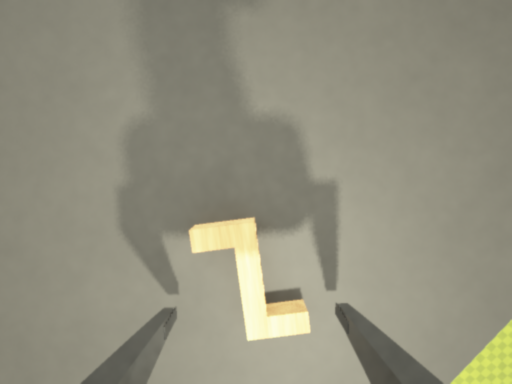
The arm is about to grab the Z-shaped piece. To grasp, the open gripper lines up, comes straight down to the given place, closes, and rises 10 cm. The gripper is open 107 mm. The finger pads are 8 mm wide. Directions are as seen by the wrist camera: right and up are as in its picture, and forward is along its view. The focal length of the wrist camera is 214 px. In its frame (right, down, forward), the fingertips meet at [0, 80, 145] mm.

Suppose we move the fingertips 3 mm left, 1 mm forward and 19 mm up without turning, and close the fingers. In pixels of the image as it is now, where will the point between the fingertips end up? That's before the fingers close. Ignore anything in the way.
[251, 280]

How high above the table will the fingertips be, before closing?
10 mm

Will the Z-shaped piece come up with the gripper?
Yes
